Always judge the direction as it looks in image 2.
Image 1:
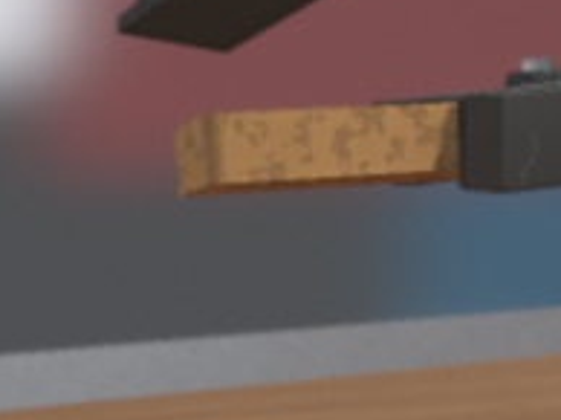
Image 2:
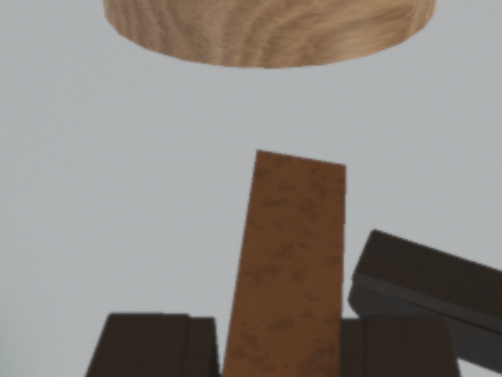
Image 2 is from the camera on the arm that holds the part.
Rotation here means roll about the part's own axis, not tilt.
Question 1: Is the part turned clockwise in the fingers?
yes
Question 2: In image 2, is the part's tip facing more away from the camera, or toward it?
away
